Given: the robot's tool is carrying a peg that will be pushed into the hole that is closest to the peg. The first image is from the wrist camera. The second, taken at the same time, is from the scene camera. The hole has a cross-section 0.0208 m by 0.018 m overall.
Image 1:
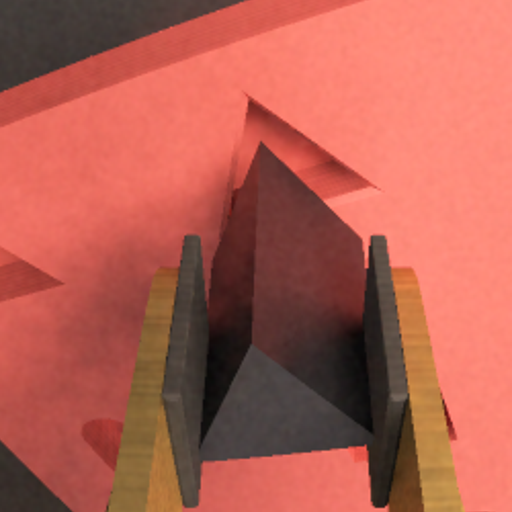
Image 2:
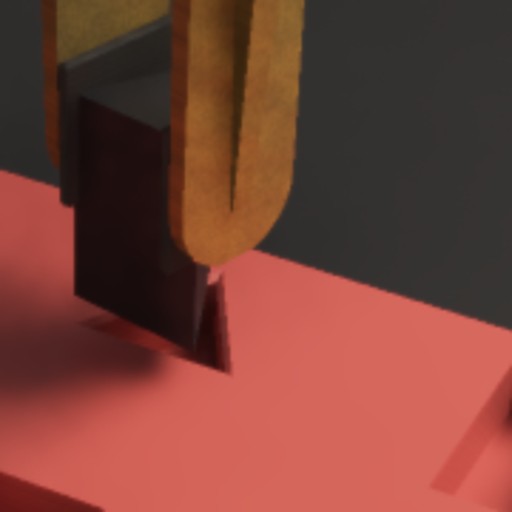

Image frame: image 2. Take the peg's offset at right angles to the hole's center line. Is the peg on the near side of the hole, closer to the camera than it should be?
Yes
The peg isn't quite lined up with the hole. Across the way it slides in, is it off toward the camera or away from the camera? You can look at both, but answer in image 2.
toward
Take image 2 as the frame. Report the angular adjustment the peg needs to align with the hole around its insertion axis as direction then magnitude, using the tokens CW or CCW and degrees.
CCW 10
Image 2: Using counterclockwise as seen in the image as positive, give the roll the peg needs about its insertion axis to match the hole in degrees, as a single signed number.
10
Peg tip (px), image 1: (278, 215)
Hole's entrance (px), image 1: (282, 177)
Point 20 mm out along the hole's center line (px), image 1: (281, 283)
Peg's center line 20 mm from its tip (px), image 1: (277, 330)
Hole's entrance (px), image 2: (176, 322)
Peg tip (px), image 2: (159, 303)
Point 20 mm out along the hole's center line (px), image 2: (179, 201)
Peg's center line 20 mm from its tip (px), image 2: (161, 180)
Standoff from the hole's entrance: 0.44 cm
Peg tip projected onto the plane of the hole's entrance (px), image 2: (159, 329)
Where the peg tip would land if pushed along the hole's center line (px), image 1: (278, 195)
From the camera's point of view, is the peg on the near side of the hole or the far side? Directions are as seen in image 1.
The far side.
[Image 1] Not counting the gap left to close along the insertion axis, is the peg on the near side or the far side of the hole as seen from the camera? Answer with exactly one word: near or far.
far
